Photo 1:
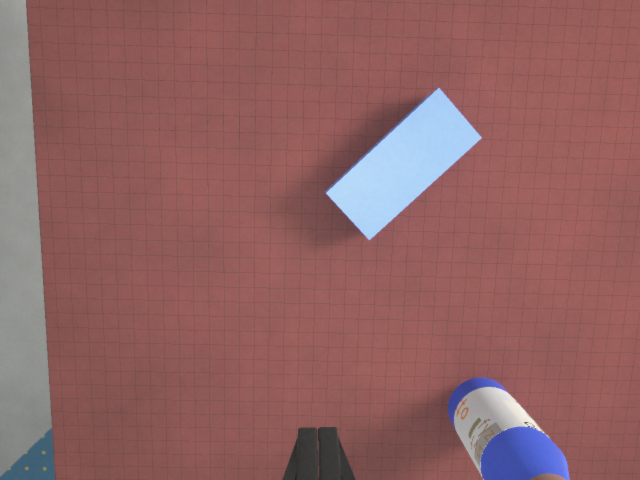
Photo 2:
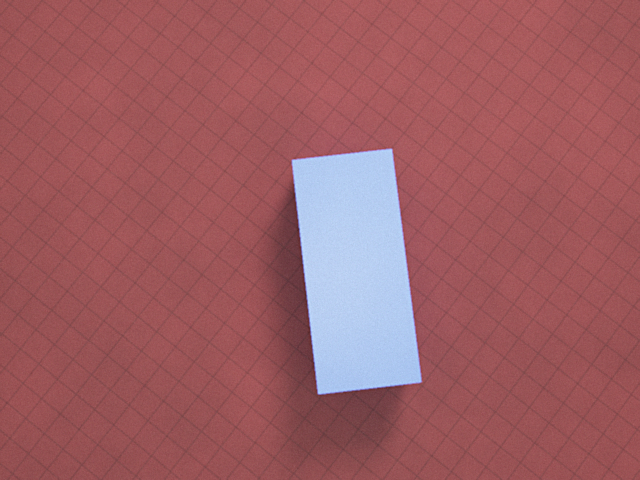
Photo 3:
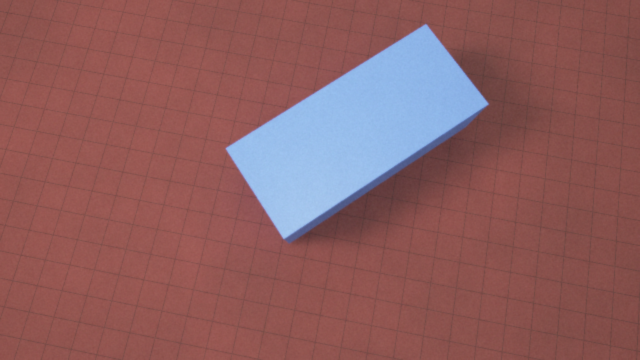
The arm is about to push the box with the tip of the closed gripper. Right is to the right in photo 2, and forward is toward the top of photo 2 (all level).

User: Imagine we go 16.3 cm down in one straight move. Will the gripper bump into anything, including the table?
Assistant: No.
